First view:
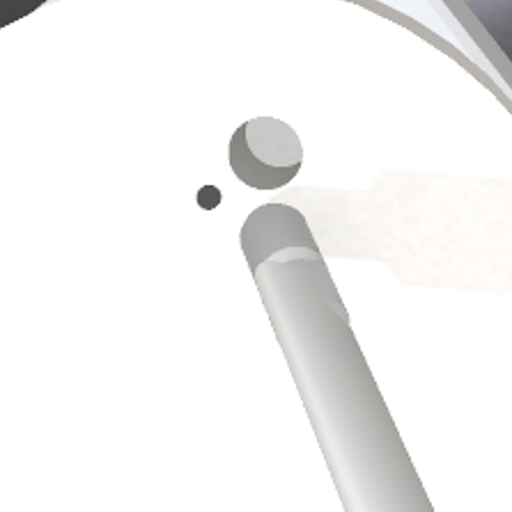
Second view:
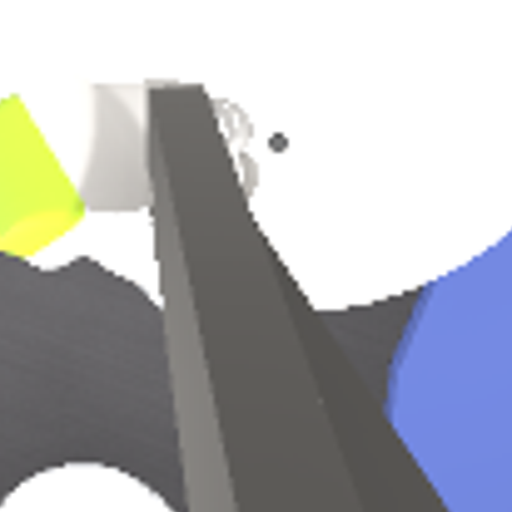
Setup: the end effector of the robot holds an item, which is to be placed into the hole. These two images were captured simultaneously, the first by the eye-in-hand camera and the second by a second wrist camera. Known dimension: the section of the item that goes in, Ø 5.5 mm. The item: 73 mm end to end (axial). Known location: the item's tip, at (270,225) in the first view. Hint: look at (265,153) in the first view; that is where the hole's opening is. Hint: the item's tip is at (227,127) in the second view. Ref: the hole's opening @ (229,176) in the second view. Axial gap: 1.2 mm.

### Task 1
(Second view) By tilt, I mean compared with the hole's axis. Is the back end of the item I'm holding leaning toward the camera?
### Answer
Yes.

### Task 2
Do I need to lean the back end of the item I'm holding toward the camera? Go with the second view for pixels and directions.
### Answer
No.

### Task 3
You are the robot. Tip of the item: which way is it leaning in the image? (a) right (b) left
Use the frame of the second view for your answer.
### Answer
a

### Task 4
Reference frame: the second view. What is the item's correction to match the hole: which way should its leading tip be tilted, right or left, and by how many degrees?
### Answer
Left, 12 degrees

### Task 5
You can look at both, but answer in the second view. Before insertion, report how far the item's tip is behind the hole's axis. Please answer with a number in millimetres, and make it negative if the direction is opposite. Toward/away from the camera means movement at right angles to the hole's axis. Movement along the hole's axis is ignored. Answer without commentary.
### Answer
-5.6

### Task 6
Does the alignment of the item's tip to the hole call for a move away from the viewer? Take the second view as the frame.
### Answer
yes
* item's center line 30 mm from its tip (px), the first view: (376,476)
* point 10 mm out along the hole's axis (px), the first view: (249,174)
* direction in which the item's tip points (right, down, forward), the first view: [-0.30, -0.48, 0.82]
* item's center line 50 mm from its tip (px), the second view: (67,163)
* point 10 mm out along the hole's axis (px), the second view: (244,230)
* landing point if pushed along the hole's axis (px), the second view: (226,122)
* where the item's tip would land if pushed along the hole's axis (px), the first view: (271,222)

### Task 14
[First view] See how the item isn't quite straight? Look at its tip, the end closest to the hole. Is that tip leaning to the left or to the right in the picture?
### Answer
Left
